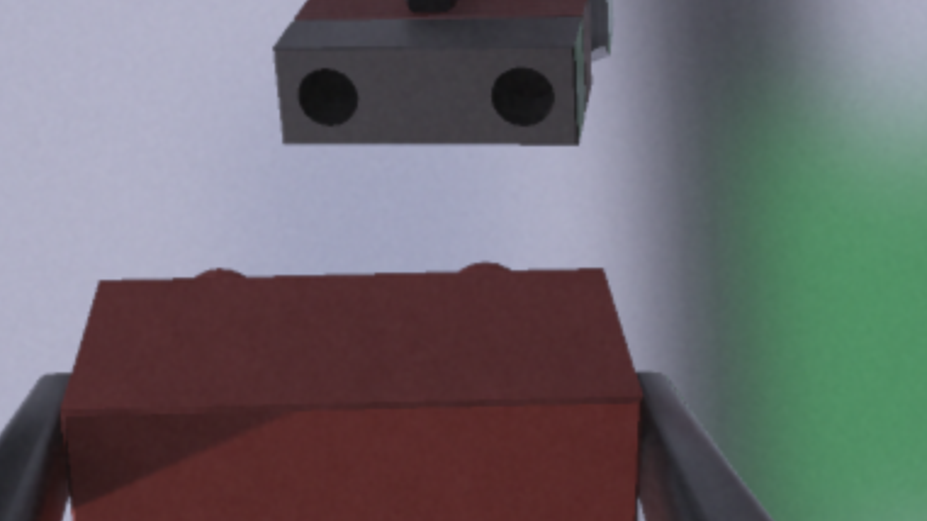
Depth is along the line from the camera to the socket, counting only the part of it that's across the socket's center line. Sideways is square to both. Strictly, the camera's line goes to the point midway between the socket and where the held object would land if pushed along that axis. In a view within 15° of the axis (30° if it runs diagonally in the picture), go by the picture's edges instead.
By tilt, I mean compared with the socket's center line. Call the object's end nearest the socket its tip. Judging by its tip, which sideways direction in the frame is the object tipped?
Left

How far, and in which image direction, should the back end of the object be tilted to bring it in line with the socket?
11° to the left

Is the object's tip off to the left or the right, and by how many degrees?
The left, 11°

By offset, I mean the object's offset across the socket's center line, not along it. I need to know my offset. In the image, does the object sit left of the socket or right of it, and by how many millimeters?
Right of it, 2 mm

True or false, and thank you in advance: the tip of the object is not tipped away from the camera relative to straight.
False

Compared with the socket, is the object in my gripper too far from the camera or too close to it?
It's too close to the camera.

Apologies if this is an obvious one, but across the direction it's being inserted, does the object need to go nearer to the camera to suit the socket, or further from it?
further

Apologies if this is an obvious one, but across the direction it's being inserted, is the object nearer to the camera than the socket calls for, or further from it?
nearer

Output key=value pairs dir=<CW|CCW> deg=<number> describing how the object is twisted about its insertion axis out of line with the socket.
dir=CW deg=3

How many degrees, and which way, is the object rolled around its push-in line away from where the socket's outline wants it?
3° clockwise.

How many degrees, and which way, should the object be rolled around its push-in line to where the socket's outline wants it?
3° counterclockwise.
